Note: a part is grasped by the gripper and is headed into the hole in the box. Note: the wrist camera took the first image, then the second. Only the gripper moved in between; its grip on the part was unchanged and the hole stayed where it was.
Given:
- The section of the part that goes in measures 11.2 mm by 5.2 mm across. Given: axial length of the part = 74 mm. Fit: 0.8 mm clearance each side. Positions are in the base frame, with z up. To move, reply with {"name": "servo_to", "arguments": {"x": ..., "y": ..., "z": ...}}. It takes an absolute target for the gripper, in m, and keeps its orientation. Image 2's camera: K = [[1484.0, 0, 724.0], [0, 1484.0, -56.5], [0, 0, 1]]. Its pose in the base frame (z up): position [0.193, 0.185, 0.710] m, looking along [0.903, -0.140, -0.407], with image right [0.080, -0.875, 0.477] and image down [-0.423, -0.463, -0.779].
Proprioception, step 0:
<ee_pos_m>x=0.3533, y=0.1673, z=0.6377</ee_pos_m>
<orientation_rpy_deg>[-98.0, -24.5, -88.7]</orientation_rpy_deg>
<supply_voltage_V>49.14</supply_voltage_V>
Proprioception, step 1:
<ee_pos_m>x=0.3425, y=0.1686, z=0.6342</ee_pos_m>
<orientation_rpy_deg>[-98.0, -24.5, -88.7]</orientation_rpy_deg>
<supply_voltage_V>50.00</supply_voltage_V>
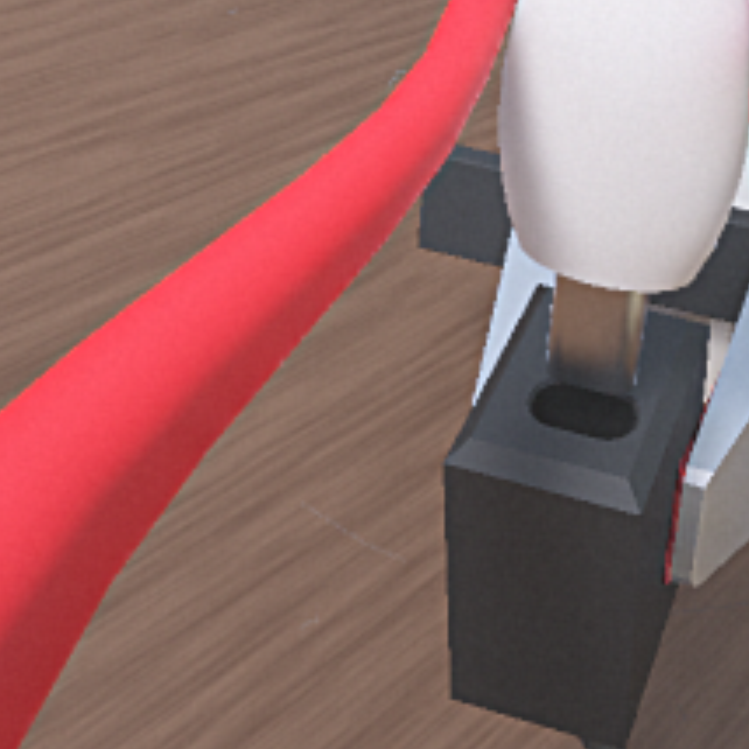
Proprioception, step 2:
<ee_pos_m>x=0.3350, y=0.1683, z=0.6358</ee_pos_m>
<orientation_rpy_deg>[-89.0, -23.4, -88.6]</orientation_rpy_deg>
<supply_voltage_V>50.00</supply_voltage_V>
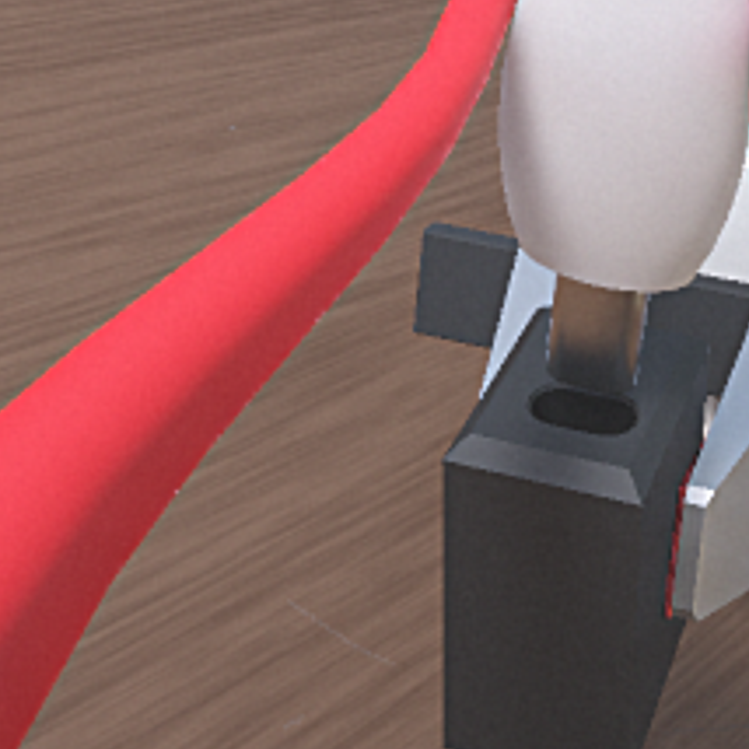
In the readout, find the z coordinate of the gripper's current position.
0.6358
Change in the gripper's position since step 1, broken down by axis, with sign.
x=-0.0075, y=-0.0003, z=0.0016
